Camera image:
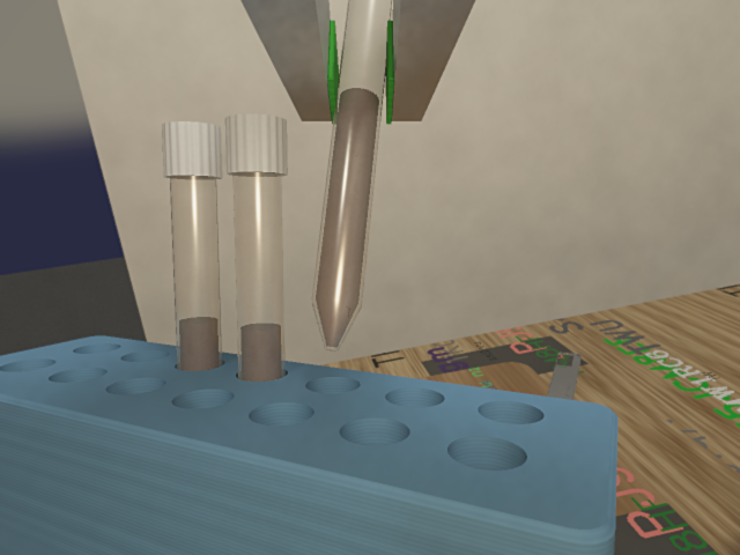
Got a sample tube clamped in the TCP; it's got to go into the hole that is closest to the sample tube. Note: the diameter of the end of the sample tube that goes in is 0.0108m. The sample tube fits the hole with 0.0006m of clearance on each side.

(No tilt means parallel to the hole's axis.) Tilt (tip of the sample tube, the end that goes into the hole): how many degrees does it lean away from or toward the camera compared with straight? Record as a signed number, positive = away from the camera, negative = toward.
-18°
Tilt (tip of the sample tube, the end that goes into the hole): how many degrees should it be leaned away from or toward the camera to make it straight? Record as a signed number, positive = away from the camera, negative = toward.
18°
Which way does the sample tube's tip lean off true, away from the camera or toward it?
Toward
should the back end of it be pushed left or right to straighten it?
left
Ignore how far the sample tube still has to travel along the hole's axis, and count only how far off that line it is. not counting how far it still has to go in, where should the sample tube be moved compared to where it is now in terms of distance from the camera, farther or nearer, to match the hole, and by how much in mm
farther, 5.0 mm
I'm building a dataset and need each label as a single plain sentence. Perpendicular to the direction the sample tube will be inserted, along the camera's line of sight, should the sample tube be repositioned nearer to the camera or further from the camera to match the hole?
It should be repositioned further from the camera.
